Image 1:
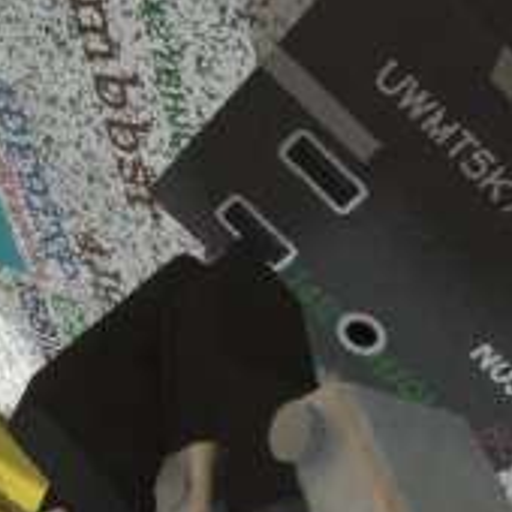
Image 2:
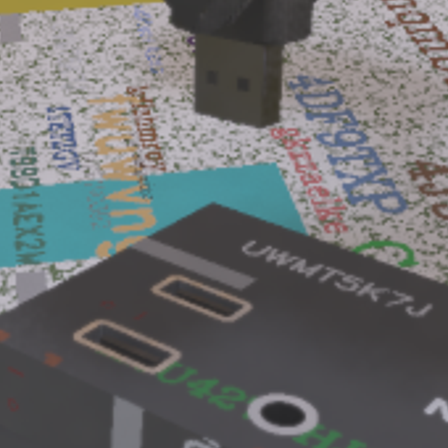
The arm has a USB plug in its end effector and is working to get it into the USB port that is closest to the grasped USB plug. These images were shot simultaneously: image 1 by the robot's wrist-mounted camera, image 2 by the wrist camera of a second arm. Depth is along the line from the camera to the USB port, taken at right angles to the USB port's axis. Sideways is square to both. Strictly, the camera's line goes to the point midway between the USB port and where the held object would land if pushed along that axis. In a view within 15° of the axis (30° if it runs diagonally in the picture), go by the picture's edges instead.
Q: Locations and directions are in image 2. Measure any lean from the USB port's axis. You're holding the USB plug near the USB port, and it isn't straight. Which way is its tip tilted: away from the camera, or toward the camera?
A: toward

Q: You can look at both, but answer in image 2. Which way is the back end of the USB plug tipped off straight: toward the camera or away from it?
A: The back end is tipped away from the camera.

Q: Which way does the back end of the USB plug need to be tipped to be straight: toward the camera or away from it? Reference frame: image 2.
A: The back end needs to be tipped toward the camera.

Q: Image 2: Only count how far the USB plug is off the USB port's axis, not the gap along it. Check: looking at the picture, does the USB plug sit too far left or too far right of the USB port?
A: Too far right

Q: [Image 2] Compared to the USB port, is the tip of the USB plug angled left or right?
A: Right.
